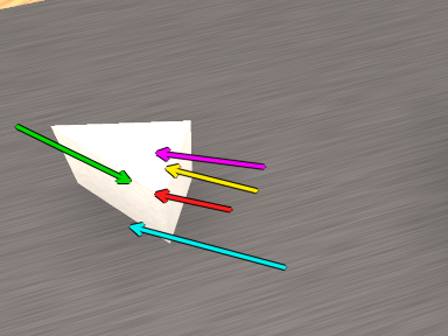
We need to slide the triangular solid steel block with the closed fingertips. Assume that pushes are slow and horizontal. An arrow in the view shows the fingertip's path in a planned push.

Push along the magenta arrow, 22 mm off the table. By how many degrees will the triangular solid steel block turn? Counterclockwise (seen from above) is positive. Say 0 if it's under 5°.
45
